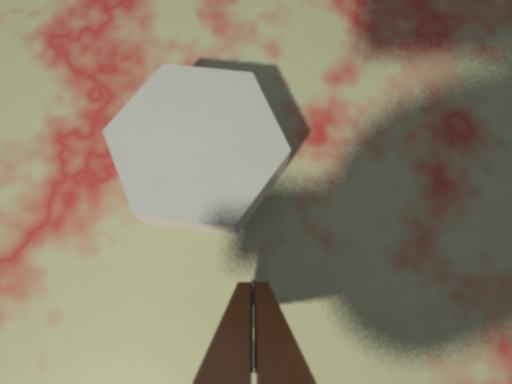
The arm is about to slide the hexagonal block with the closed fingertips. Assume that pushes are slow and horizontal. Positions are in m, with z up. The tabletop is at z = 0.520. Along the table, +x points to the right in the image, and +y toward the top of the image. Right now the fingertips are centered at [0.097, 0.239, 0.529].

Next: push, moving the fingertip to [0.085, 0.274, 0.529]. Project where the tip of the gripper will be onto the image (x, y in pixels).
[217, 196]

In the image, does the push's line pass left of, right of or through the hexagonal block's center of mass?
Through it

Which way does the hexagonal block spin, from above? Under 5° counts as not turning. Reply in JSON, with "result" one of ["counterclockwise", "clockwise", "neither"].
{"result": "neither"}

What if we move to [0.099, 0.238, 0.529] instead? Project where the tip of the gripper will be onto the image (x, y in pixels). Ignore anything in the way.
[257, 302]

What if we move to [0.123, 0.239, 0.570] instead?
[368, 306]

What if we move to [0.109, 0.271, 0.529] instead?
[288, 202]
